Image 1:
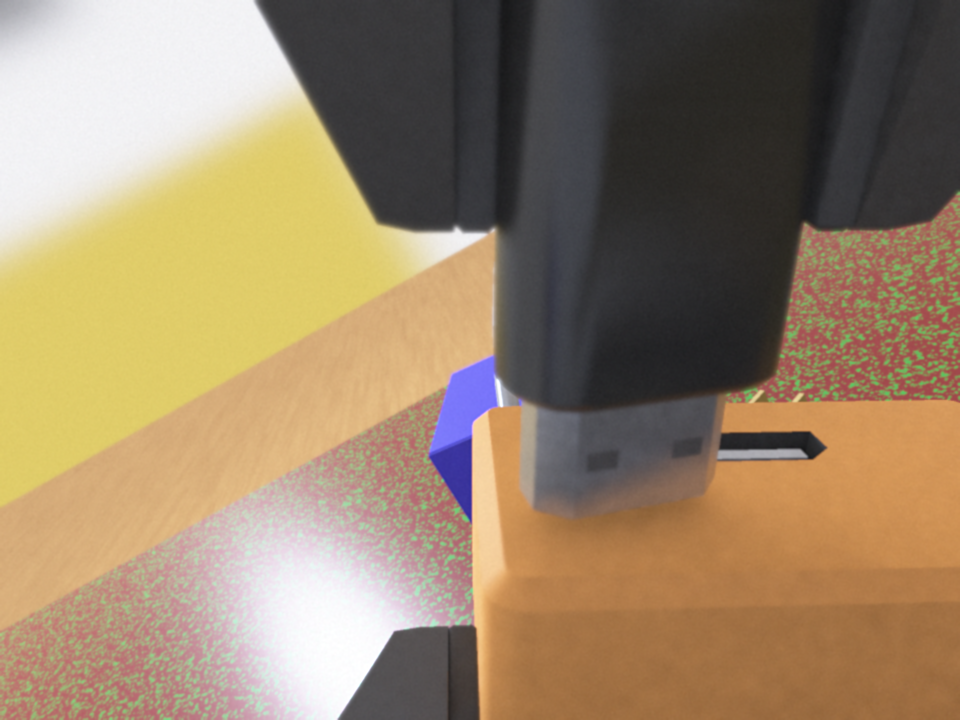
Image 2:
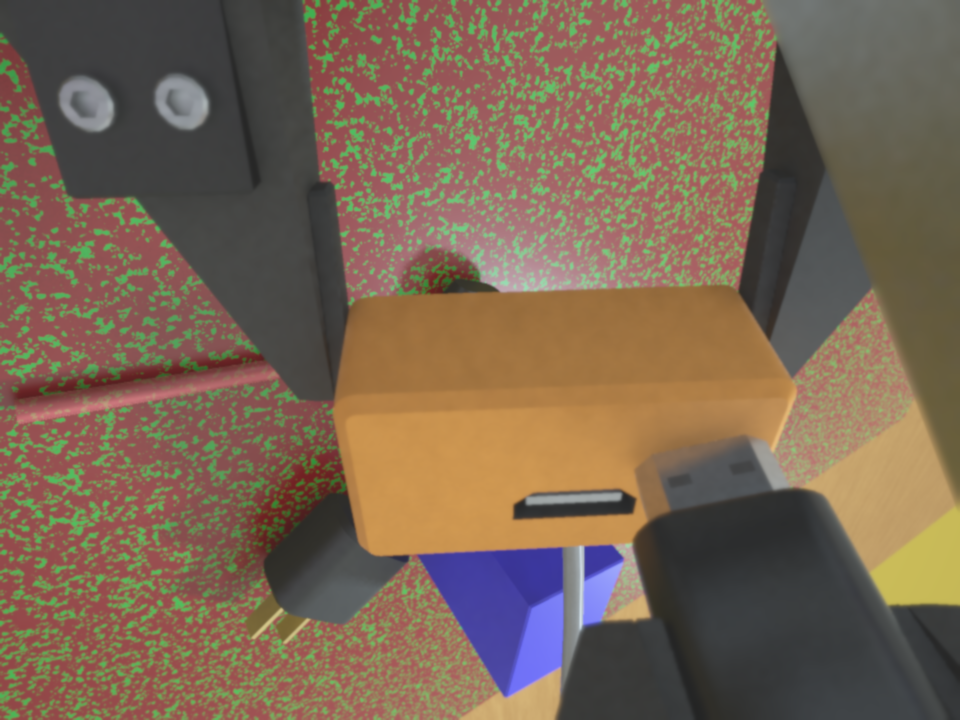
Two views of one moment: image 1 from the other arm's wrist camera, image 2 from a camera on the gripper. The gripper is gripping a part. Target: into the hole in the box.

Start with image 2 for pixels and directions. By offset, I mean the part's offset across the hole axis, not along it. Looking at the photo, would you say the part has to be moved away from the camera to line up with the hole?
Yes
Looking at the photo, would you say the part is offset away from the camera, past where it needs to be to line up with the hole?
No
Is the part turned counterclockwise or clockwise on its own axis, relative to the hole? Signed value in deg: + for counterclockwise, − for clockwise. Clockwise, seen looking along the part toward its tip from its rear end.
15
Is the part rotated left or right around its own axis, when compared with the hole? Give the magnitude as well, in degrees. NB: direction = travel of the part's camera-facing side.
Left, 15°
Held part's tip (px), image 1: [623, 492]
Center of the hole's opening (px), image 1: [740, 446]
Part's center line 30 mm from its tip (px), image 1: [668, 14]
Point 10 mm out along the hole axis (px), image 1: [758, 334]
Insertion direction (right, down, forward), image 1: [0.00, 0.93, 0.37]
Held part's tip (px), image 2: [698, 456]
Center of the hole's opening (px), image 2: [575, 504]
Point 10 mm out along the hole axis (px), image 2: [590, 580]
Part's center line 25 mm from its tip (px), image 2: [795, 696]
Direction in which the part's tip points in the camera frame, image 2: [-0.05, -0.64, 0.77]
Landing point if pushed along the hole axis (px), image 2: [694, 445]
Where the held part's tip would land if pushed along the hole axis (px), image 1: [622, 512]
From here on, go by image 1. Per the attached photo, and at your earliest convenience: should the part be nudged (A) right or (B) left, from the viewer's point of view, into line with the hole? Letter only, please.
A
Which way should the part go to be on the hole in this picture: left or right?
right
